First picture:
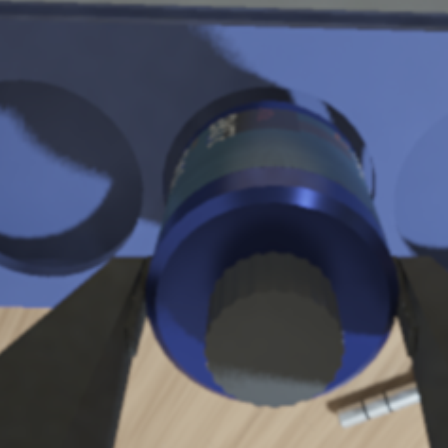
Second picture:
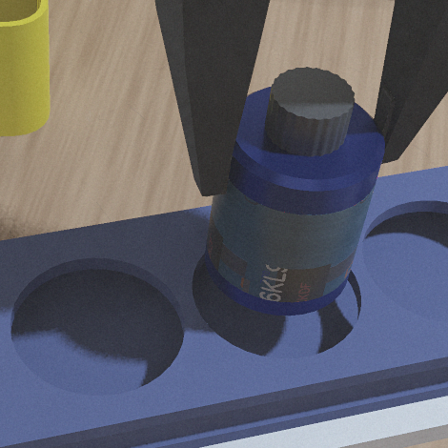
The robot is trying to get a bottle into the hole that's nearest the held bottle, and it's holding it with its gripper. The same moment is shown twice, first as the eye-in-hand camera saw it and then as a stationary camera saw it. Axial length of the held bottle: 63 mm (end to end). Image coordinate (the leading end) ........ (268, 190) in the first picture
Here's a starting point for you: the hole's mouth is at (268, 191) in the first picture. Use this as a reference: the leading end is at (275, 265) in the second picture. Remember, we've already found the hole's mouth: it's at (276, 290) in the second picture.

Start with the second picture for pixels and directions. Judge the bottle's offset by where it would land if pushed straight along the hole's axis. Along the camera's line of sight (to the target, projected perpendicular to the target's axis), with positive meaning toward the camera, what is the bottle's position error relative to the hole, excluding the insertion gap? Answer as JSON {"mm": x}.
{"mm": -2.9}
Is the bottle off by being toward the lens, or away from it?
Away from the lens, 2.9 mm.
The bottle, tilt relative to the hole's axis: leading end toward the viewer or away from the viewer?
toward
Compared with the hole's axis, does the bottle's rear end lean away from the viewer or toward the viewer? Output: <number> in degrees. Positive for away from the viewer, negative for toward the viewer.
2
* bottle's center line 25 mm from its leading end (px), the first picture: (270, 239)
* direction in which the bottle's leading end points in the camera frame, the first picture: [-0.02, -0.44, 0.90]
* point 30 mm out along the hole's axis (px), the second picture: (292, 220)
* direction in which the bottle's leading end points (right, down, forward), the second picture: [-0.04, 0.67, 0.74]
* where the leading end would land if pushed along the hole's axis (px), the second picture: (272, 281)
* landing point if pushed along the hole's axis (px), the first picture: (268, 177)
